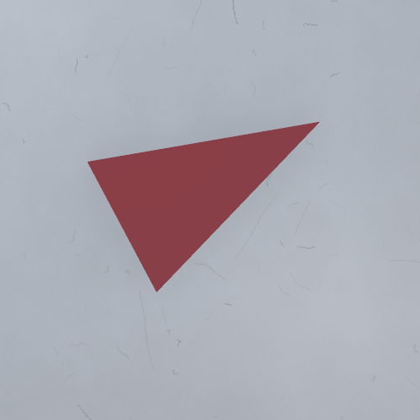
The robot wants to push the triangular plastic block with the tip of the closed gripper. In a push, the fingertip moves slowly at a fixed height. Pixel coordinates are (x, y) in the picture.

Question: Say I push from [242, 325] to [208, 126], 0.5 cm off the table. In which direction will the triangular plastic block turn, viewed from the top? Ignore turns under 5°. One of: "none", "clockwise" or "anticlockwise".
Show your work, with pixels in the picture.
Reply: In the picture, it goes mostly up.
The center of mass is at [186, 191].
The push's line passes right of the center of mass.
Pushing up, right of the center of mass, turns it counterclockwise.
Answer: anticlockwise
